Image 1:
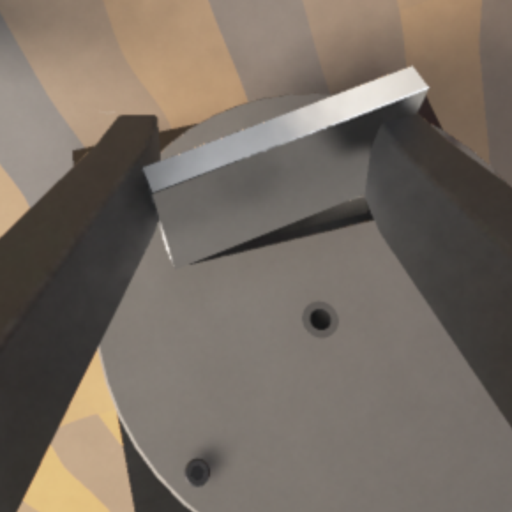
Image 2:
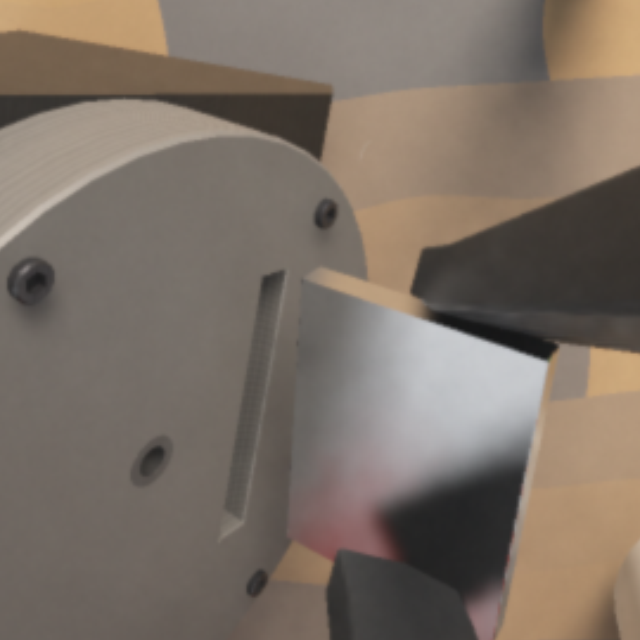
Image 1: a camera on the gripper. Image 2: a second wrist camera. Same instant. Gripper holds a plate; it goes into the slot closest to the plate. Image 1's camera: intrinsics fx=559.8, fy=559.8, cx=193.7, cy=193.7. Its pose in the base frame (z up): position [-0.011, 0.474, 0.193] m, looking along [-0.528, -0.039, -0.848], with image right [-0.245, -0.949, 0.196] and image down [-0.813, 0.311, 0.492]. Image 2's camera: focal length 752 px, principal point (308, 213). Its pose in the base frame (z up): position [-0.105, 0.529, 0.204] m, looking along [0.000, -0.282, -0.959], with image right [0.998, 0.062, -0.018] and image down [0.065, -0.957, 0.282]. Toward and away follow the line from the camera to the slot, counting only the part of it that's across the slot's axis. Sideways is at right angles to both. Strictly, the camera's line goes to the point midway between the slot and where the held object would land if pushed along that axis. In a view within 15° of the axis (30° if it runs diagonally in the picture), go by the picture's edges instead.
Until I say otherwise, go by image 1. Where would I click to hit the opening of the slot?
(289, 226)

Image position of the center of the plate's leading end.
(274, 218)

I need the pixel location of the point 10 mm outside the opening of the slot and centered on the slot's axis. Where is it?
(294, 214)

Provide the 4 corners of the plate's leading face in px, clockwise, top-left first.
(166, 249), (367, 169), (379, 188), (175, 270)

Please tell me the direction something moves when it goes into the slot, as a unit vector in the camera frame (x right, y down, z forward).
[0.00, 0.39, 0.92]

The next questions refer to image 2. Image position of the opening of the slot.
(252, 409)

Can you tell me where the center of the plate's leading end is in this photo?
(302, 409)

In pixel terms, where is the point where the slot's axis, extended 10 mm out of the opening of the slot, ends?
(289, 430)

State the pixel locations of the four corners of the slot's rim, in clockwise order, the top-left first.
(263, 277), (287, 270), (243, 522), (220, 538)

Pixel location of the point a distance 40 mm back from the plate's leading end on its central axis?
(492, 493)

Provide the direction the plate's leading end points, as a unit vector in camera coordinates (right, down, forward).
[-0.84, -0.24, 0.49]

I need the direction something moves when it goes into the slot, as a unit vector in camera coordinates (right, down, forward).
[-0.79, -0.30, 0.54]

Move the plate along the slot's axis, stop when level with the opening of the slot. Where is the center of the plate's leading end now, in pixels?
(255, 382)

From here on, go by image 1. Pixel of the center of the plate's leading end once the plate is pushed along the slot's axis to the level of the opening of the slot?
(268, 233)

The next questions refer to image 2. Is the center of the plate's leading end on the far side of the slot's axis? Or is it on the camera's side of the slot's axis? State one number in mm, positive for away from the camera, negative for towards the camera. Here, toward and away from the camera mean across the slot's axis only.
-4

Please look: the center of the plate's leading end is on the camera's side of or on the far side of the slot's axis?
camera's side

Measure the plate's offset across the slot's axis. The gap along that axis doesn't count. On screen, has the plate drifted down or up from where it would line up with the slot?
Up

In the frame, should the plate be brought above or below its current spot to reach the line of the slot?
Below

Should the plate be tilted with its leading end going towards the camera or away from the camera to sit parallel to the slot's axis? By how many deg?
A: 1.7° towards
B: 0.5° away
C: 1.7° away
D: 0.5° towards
C

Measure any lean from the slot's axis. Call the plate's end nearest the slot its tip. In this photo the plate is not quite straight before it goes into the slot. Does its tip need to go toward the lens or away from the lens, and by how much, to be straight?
Away from the lens, 1.7°

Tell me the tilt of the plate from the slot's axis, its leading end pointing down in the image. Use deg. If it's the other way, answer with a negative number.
4.9

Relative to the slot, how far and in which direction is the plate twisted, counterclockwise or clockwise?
It's twisted 7.8° counterclockwise.

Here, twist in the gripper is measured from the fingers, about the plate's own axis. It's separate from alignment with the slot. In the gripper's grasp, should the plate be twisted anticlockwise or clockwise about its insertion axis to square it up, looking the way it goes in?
Clockwise

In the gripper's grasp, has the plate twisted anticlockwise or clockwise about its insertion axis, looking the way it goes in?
Anticlockwise
